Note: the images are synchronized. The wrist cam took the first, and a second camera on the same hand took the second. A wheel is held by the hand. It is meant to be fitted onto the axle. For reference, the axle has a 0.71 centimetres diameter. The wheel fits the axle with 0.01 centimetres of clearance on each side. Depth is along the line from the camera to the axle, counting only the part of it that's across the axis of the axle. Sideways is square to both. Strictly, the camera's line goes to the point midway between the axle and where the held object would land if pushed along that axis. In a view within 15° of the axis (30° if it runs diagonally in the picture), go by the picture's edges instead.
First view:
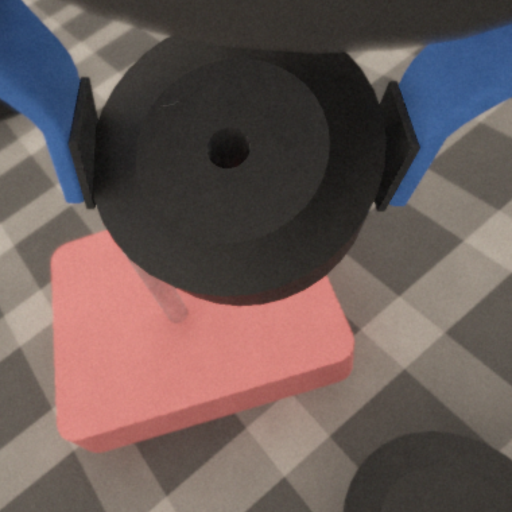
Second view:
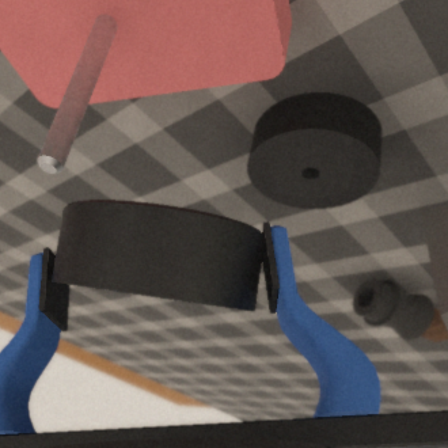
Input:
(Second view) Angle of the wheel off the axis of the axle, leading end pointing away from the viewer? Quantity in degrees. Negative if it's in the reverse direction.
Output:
-19
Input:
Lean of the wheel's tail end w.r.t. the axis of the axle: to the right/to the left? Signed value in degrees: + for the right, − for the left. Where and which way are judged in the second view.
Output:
+10
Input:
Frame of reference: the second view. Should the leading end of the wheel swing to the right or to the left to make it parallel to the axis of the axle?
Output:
right
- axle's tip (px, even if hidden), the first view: (112, 212)
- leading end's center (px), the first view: (242, 184)
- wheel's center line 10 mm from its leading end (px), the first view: (235, 166)
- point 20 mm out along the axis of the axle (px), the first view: (74, 152)
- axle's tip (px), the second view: (48, 168)
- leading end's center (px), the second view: (163, 223)
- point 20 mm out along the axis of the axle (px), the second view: (22, 233)
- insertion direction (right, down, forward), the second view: [0.24, -0.88, 0.40]
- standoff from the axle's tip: 9.0 mm
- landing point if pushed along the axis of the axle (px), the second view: (171, 193)
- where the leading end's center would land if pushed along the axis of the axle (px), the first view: (249, 211)
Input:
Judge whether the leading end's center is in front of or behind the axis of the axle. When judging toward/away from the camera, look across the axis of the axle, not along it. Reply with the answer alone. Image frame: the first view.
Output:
in front
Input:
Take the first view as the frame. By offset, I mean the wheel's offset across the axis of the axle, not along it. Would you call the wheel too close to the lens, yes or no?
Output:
Yes
